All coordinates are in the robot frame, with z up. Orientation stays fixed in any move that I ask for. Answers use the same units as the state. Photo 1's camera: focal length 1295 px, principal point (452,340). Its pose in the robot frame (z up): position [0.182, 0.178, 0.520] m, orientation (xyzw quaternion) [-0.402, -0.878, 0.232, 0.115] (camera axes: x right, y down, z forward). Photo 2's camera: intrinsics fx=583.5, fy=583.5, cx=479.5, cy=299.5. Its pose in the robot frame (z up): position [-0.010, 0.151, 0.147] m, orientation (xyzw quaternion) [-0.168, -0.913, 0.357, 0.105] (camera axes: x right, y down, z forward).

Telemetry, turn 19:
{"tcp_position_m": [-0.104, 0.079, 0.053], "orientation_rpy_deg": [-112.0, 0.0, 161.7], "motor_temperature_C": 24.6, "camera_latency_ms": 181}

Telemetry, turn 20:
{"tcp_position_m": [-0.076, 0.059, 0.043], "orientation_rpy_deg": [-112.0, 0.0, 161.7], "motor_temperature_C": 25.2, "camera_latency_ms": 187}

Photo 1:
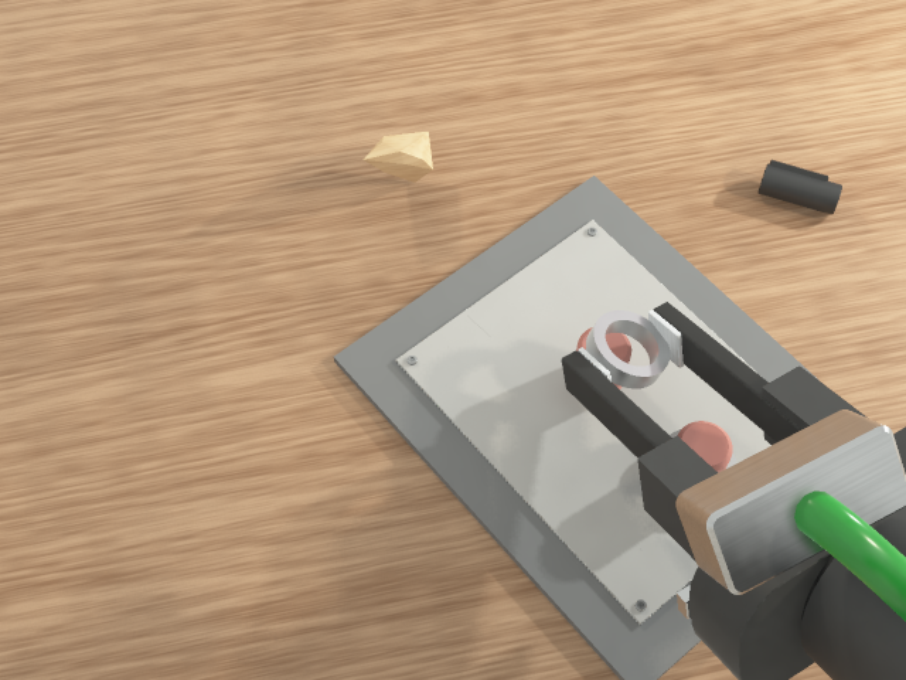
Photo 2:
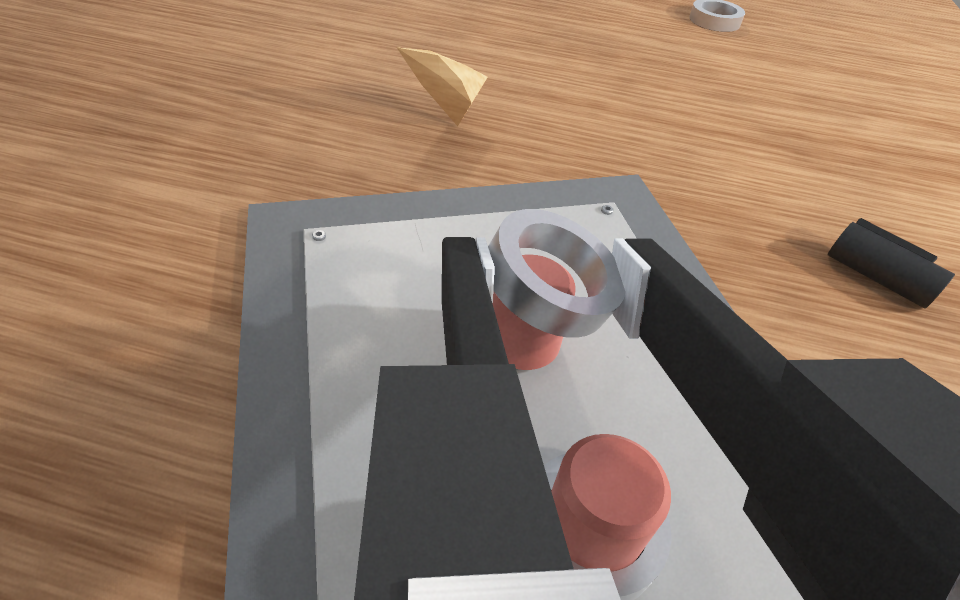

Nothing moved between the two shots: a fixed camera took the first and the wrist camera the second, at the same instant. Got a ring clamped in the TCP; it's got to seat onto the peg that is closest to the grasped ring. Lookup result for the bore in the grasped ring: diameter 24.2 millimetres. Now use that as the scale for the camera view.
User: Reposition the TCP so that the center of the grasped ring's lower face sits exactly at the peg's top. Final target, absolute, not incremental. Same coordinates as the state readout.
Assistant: [-0.080, 0.048, 0.033]
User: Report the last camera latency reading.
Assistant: 187 ms
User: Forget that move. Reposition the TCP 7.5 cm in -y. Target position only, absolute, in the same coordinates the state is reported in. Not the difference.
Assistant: [-0.076, -0.016, 0.043]
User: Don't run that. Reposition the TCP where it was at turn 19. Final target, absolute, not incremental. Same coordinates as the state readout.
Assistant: [-0.104, 0.079, 0.053]
